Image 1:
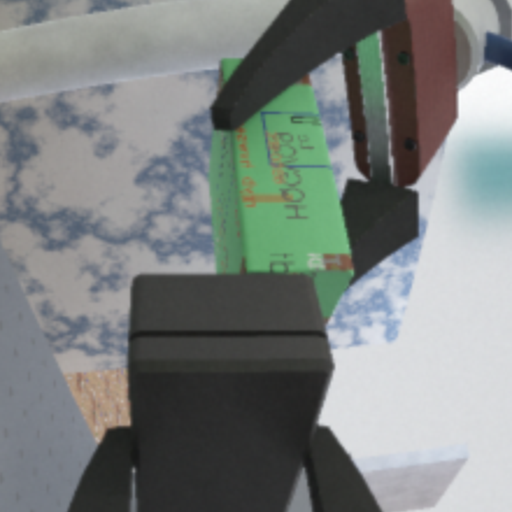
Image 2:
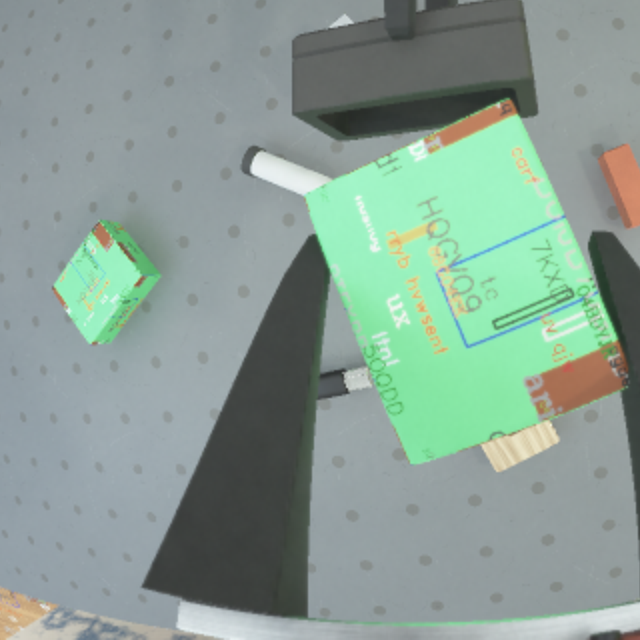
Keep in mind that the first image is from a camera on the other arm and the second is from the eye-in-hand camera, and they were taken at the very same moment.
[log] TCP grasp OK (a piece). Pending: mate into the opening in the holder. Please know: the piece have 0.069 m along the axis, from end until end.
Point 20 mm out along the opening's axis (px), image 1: (210, 319)
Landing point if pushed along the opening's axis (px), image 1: (289, 376)
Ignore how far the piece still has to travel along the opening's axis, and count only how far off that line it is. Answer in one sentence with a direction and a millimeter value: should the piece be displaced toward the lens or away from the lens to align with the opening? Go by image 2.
It should be displaced 17 mm away from the lens.
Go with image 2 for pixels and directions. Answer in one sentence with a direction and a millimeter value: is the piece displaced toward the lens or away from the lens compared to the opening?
It is displaced 17 mm toward the lens.
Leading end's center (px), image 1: (280, 326)
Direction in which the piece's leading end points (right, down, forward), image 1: [0.02, 0.90, -0.44]
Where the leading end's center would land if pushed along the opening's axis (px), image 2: (410, 95)
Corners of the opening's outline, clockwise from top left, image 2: (313, 115), (514, 86), (521, 113), (347, 136)
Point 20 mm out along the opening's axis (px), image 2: (426, 183)
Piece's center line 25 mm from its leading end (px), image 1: (270, 242)
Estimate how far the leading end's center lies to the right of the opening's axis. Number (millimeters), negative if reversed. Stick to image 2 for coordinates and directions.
-3
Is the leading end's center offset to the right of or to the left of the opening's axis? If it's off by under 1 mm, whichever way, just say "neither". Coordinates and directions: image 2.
Left
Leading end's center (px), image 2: (414, 156)
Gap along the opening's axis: 16 mm
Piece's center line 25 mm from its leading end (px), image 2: (453, 249)
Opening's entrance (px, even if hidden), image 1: (214, 380)
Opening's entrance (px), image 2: (421, 114)
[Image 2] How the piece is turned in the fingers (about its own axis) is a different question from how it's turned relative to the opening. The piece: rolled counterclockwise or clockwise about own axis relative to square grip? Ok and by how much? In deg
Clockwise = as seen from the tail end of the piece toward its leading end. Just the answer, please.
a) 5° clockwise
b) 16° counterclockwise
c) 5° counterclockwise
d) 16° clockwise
b
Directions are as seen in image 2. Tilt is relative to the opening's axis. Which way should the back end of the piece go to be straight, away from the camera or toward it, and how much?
Away from the camera, 3 degrees.
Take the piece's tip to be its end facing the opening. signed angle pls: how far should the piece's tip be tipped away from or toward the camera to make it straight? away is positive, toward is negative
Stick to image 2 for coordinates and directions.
-3°
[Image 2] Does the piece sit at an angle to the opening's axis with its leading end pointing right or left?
Left
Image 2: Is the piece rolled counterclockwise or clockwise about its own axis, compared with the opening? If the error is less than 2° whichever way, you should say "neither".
neither
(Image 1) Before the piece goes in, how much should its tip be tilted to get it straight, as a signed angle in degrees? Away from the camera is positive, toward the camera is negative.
-18°
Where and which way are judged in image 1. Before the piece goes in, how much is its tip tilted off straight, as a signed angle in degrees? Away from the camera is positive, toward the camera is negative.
+18°
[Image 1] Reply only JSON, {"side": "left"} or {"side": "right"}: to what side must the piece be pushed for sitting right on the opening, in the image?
{"side": "left"}
